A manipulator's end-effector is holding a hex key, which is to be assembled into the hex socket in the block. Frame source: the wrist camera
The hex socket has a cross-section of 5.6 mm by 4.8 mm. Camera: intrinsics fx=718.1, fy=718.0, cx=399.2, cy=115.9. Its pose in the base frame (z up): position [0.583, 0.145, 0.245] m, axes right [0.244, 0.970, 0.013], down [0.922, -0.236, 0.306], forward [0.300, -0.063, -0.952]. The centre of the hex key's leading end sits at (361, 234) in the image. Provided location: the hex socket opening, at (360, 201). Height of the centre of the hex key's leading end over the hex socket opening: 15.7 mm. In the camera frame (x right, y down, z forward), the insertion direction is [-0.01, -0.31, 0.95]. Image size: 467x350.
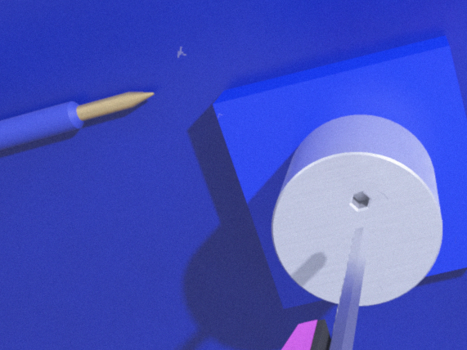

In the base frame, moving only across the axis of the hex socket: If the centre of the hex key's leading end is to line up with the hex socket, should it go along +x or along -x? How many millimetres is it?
-x, 2.9 mm
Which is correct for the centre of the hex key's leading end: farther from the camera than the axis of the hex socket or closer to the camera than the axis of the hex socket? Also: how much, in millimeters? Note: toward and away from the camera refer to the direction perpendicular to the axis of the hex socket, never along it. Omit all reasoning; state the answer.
farther, 2.7 mm
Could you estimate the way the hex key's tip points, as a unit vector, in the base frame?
[0.12, 0.00, -0.99]
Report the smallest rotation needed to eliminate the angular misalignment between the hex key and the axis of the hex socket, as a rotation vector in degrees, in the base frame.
[0, 7, 0]
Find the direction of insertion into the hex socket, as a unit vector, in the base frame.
[0.00, 0.00, -1.00]
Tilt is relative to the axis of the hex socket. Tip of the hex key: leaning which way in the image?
Right
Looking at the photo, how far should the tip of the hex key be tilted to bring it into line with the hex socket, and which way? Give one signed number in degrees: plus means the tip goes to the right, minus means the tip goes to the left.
-2°
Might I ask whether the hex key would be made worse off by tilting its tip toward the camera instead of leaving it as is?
No
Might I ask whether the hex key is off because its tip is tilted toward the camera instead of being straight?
No
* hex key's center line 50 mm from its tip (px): (345, 321)
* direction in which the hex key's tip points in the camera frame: [0.01, -0.20, 0.98]
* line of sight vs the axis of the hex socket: 25°
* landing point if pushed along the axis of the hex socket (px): (363, 210)
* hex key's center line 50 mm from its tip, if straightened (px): (352, 346)
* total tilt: 7°
